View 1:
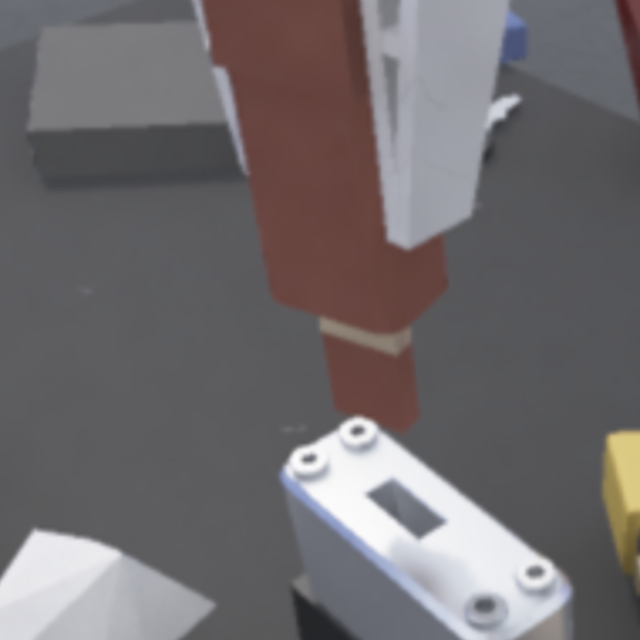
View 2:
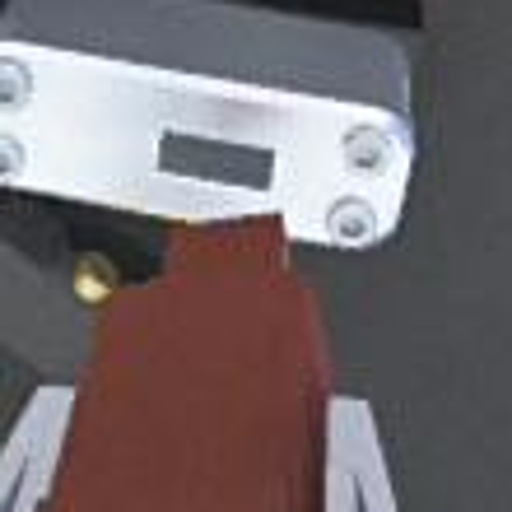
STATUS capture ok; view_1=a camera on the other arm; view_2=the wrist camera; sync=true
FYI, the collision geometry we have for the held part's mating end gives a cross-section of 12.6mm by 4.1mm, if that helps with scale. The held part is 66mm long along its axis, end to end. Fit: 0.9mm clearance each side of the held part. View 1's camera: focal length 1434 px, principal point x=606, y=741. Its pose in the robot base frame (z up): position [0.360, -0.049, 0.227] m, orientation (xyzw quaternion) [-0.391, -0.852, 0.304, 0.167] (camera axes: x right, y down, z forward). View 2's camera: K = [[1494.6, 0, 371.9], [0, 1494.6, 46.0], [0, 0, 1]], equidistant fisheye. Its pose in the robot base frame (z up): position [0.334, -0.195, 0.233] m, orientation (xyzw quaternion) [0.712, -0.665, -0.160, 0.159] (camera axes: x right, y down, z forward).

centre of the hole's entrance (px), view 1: x=405, y=507
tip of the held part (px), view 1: x=377, y=415
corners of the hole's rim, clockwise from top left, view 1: x=363, y=493, x=391, y=476, x=448, y=521, x=418, y=539
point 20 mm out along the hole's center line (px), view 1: x=388, y=407
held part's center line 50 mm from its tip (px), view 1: x=331, y=84
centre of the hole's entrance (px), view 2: x=215, y=162
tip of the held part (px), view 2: x=231, y=231
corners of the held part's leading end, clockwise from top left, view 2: x=175, y=224, x=280, y=210, x=286, y=239, x=182, y=253
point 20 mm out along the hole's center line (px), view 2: x=197, y=242
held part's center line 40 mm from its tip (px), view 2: x=198, y=463
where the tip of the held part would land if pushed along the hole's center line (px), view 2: x=242, y=166
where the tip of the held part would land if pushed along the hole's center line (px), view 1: x=391, y=496
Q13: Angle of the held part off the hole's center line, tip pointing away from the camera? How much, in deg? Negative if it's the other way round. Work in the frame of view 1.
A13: -2
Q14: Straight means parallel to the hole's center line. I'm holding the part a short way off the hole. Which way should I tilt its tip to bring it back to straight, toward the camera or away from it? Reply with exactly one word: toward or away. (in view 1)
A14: away
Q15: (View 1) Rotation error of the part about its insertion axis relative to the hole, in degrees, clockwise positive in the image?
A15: -20
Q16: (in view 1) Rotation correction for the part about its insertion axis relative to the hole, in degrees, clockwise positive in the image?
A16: +20
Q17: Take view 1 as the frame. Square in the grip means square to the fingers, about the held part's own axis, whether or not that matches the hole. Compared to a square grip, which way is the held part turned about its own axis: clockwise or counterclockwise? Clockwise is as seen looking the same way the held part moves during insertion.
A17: counterclockwise
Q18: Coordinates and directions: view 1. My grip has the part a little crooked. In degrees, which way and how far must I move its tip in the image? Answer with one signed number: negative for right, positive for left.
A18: -2°
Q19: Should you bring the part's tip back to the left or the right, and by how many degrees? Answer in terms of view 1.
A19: The right, 2°
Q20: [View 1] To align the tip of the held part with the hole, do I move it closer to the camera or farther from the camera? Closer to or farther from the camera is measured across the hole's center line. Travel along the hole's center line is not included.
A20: closer
